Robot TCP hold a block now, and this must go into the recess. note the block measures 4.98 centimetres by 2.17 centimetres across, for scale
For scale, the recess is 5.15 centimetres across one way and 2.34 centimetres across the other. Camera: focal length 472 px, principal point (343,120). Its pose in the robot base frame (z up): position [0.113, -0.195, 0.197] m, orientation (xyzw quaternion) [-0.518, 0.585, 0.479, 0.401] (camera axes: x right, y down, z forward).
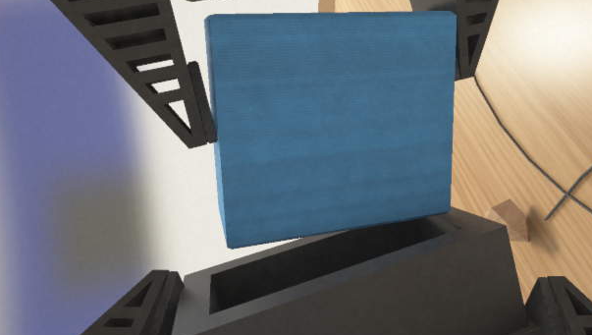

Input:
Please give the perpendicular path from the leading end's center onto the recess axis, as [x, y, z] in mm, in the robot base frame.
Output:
[-0.4, -8.5, 3.6]
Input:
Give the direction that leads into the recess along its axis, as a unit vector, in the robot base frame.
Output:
[-1.00, 0.01, -0.10]
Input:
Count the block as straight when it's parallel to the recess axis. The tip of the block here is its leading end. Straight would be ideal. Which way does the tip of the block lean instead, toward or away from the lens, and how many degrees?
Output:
Away from the lens, 10°
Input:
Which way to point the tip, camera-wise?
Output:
Toward the camera.
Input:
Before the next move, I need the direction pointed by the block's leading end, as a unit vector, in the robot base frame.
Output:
[-0.98, 0.21, 0.08]
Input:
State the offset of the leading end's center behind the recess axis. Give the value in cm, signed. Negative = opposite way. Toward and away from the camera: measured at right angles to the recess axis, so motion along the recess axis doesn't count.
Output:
+0.9
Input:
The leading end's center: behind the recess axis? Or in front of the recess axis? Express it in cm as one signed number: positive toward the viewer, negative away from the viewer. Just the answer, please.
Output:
-0.9
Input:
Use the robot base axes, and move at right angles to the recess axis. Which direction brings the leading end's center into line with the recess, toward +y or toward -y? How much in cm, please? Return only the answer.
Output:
-y, 0.8 cm
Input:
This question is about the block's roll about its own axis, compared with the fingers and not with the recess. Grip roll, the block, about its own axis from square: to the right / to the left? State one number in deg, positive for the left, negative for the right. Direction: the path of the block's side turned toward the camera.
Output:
+1
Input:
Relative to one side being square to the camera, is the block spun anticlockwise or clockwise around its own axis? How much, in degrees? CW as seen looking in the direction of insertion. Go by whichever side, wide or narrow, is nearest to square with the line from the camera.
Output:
Anticlockwise, 17 degrees
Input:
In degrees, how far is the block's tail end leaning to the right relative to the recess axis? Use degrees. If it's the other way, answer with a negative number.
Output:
+12
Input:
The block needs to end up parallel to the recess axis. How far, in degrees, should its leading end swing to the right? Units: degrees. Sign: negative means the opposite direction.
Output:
+12
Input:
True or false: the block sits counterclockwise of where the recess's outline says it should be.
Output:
True.
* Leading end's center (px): (332,213)
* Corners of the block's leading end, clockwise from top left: (223,212), (406,186), (444,214), (231,249)
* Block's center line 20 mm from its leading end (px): (330,129)
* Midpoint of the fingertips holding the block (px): (335,108)
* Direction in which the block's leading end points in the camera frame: [0.02, 0.98, 0.21]
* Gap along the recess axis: 0.6 cm
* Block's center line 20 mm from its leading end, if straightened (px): (311,130)
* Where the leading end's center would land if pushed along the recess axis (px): (338,238)
